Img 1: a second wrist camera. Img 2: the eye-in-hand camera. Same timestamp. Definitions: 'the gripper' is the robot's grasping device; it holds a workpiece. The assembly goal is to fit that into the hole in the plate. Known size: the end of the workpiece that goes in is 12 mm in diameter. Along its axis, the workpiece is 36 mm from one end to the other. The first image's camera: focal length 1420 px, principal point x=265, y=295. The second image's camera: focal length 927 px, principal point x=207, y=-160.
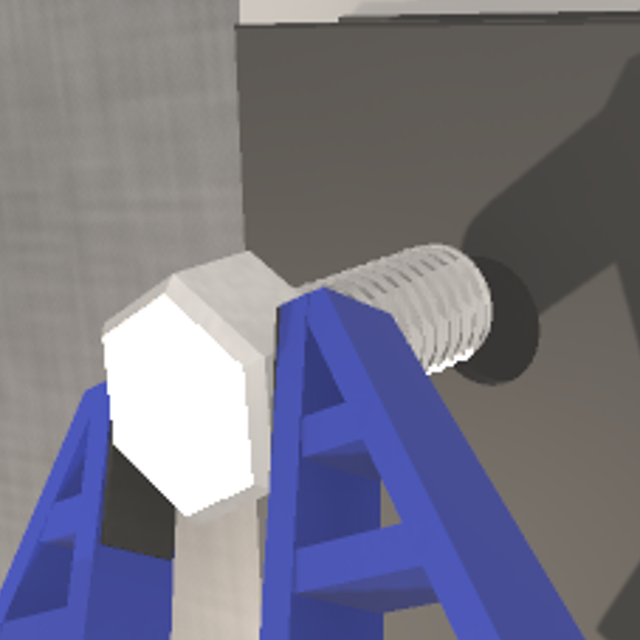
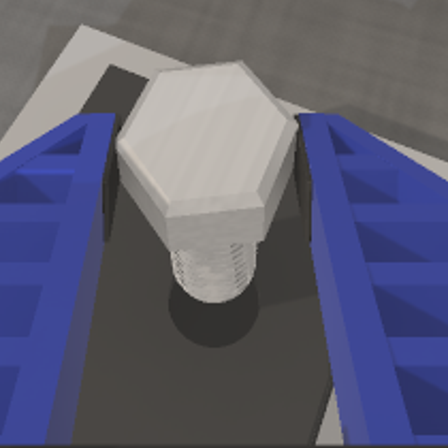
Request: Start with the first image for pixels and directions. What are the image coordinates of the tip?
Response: x=444, y=300
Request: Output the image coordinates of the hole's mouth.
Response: x=482, y=321
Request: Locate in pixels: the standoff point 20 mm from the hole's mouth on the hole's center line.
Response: x=355, y=366
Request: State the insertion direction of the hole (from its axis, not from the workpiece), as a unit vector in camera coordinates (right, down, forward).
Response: [0.68, -0.19, 0.71]
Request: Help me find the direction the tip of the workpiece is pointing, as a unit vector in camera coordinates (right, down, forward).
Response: [0.69, -0.23, 0.69]
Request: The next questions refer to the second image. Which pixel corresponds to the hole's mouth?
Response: x=214, y=298
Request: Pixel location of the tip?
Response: x=214, y=261
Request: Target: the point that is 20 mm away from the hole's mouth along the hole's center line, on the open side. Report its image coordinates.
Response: x=214, y=229
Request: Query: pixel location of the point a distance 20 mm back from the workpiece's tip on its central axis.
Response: x=210, y=194
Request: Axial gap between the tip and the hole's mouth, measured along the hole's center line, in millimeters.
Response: 5 mm
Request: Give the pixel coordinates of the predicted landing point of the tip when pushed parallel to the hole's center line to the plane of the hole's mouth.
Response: x=214, y=276
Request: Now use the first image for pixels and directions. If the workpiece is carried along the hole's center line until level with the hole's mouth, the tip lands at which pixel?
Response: x=472, y=292
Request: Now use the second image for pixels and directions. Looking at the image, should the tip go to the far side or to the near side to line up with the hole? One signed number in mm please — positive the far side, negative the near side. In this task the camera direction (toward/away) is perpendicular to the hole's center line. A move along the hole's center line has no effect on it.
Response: -3
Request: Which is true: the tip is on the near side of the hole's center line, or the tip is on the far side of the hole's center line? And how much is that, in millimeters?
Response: 3 mm to the far side
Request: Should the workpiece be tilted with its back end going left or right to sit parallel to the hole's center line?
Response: right
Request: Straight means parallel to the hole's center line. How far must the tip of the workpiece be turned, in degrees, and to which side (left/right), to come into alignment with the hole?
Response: 2 degrees, left
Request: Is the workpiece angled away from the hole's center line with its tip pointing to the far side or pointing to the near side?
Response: far side
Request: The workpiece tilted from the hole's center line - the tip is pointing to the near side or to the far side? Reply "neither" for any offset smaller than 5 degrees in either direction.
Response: neither
